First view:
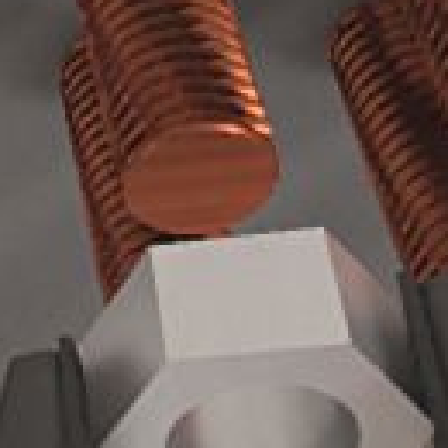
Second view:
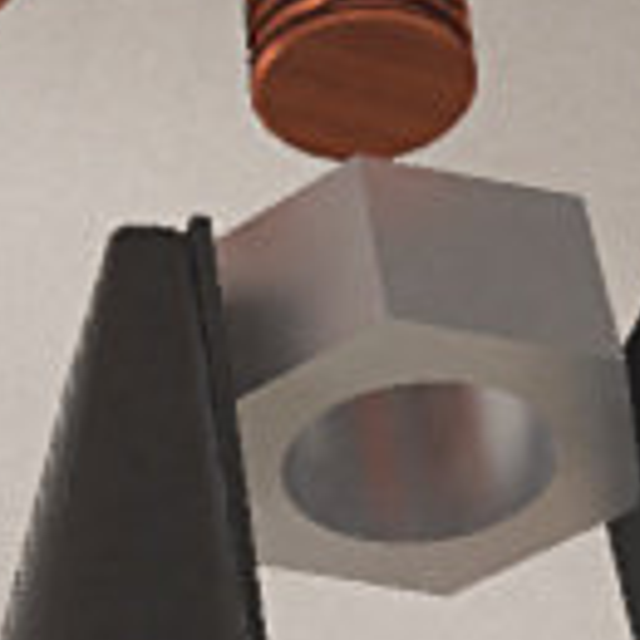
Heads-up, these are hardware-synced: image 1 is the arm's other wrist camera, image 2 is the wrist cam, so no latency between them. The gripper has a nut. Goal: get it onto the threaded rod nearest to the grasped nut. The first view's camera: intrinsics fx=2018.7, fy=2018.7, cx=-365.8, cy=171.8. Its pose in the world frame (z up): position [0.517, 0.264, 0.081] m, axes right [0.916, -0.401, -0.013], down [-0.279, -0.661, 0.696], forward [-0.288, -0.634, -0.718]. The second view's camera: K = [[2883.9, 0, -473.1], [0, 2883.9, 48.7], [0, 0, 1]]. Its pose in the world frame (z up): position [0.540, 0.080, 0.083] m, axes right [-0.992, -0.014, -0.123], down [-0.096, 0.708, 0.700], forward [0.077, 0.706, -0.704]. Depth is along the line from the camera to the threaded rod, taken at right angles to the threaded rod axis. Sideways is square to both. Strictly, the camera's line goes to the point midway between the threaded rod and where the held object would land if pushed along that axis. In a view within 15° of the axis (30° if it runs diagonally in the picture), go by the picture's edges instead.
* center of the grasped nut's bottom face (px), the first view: (239, 326)
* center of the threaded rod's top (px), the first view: (201, 183)
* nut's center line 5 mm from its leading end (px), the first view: (252, 394)
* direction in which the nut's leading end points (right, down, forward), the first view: [0.07, -0.71, 0.70]
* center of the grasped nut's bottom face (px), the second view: (387, 297)
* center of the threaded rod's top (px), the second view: (363, 92)
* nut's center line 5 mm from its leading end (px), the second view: (405, 394)
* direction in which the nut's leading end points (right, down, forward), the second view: [0.07, -0.71, 0.70]
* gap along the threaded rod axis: 12 mm
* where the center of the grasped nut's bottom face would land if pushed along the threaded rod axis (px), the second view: (364, 92)
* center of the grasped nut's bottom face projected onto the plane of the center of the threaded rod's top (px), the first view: (201, 183)
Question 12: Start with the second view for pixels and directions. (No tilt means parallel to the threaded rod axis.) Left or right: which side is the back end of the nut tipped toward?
Right
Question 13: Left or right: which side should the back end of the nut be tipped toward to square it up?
Left
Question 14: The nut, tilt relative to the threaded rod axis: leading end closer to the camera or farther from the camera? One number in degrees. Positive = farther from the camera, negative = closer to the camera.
-1
